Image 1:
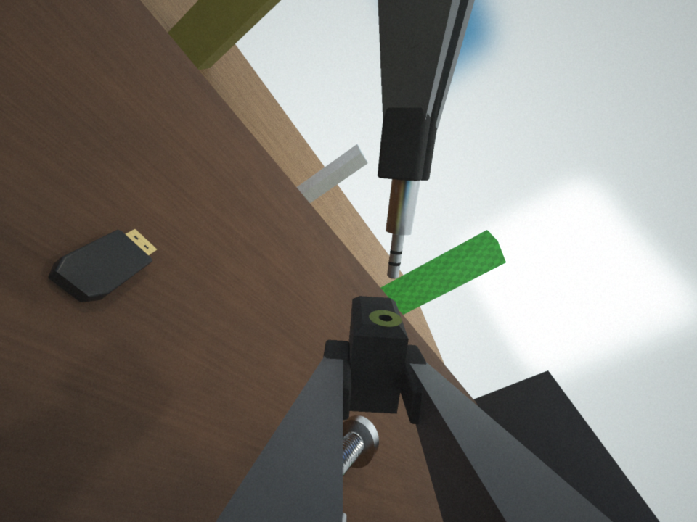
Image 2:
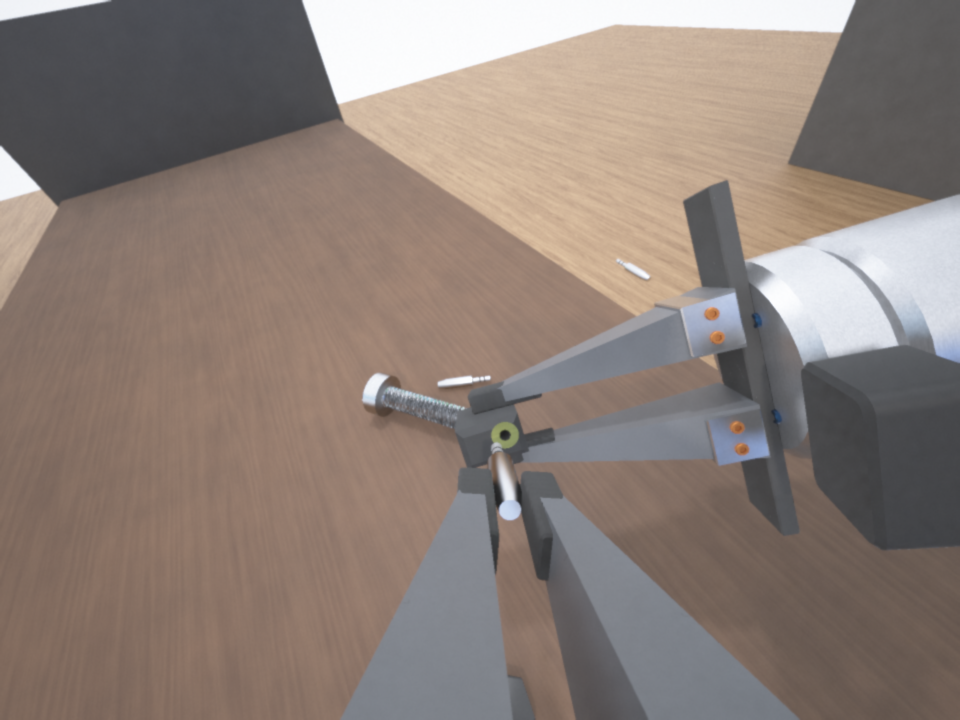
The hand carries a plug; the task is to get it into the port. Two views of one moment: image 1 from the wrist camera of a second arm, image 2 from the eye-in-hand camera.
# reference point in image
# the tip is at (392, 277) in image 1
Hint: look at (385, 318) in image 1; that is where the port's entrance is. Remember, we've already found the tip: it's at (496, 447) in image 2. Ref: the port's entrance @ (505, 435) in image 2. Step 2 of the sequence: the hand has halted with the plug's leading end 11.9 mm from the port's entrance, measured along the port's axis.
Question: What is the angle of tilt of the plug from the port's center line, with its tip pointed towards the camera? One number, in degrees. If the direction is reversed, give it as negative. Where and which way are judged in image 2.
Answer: 0
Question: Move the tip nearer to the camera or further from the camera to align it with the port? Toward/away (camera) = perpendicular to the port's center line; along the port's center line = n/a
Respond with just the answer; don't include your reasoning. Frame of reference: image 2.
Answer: Further
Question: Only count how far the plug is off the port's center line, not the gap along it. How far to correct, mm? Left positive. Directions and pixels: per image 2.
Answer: -3.8 mm
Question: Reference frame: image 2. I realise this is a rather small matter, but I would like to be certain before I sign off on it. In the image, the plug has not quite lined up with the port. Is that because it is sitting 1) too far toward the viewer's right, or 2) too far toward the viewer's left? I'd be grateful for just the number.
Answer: 2
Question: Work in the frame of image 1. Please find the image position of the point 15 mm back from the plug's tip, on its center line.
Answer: (399, 228)
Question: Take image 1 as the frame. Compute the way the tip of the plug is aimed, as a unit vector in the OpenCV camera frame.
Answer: [-0.08, 0.94, 0.32]
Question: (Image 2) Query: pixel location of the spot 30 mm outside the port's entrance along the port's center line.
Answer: (514, 470)
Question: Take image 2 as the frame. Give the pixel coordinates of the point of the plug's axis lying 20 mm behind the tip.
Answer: (502, 472)
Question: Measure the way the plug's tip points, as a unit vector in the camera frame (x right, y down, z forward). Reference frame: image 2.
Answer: [-0.04, -0.14, 0.99]
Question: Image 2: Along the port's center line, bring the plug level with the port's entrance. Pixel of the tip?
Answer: (494, 434)
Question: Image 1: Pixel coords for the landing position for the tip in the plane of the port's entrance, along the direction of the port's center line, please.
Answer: (388, 312)
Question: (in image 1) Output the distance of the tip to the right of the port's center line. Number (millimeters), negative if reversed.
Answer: 0.6
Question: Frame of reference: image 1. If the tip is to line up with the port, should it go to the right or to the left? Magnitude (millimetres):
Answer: 0.6 mm left
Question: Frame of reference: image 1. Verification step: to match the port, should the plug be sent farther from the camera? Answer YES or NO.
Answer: NO
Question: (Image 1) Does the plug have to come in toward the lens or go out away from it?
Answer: in
